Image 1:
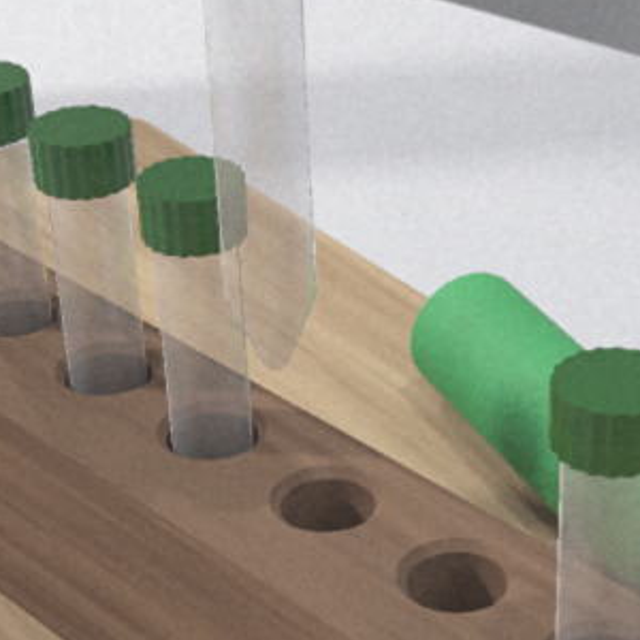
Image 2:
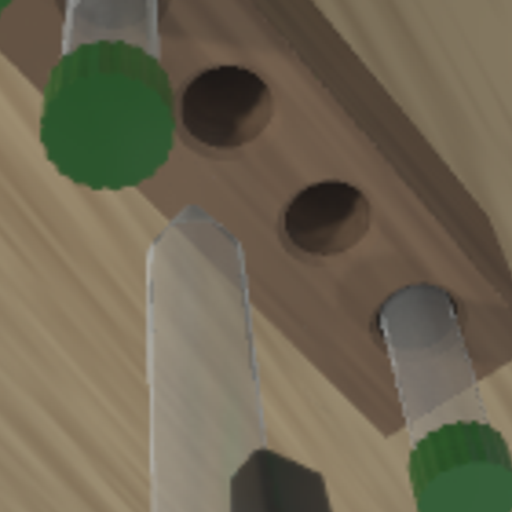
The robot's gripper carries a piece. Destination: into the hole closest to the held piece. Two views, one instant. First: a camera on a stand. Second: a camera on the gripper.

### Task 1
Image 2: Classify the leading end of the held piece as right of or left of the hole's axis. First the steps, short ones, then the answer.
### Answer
Tip at x=192, y=214, hole at x=227, y=112
Gap along the axis ≈ 25.6 mm
Pushed straight in, it lands at x=185, y=126
Its miss has a component of 42.9 px left
Scale that way ≈ 6.35 px/mm
Offset = 42.9 / 6.35 = 6.8 mm
So: left
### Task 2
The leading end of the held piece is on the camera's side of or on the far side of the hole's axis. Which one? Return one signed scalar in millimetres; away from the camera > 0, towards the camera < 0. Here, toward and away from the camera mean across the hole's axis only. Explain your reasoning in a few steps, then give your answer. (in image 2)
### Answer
Image 2: tip at x=192, y=214, hole at x=227, y=112
Image 1: tip at x=275, y=364, hole at x=327, y=497
Let g be the gap along the axis, d the offset away from image 2's camera, and s the offset to the right in image 2
s ≈ -6.8 mm
In image 2 it looks 13.6 mm out along the axis: 0.48 g + 0.88 d + 0.03 s = 13.6
In image 1 it looks 19.5 mm out along the axis: 0.82 g - 0.57 d + 0.07 s = 19.5
Solving: g = 25.6 mm, d = 1.7 mm
So: 1.7
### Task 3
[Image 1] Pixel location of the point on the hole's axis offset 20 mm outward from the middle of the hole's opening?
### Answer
x=322, y=385
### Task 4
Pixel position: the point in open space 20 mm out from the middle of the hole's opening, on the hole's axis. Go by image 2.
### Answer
x=236, y=178
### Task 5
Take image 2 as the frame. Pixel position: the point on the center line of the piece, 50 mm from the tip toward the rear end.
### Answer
x=209, y=459
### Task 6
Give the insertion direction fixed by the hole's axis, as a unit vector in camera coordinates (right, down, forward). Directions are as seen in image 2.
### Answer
[-0.04, -0.54, 0.84]
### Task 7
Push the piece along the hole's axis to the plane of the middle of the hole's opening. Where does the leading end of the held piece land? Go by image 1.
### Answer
x=284, y=510
